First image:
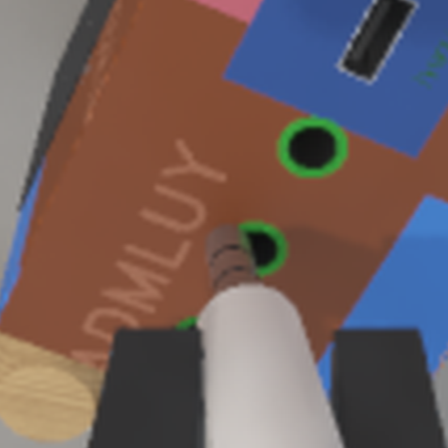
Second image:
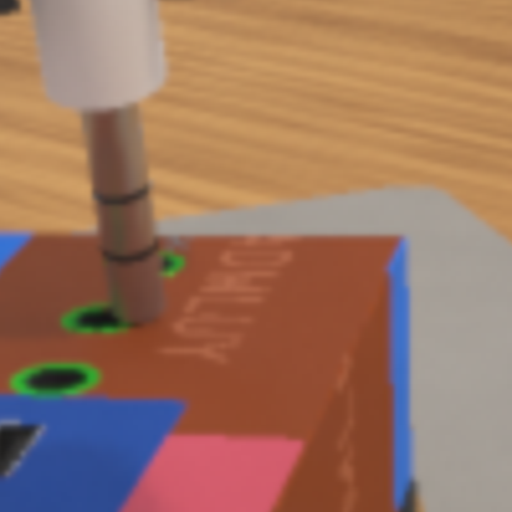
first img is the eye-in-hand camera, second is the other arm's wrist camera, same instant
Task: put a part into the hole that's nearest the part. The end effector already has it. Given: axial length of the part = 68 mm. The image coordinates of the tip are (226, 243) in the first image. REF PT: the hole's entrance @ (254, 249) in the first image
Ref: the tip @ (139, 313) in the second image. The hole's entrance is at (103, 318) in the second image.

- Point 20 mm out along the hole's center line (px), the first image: (255, 338)
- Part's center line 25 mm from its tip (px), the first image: (244, 317)
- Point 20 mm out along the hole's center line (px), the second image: (90, 149)
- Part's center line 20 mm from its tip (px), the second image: (117, 161)
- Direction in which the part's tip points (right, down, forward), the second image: [0.17, 0.78, 0.60]
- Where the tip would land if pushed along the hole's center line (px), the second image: (139, 319)
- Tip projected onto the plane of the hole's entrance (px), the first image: (226, 240)
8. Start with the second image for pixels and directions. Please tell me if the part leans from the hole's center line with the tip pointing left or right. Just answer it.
Right
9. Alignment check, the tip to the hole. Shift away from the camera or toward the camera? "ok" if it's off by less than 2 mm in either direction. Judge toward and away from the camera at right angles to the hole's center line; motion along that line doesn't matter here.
ok
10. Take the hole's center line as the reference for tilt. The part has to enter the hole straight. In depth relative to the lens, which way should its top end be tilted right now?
Away from the lens
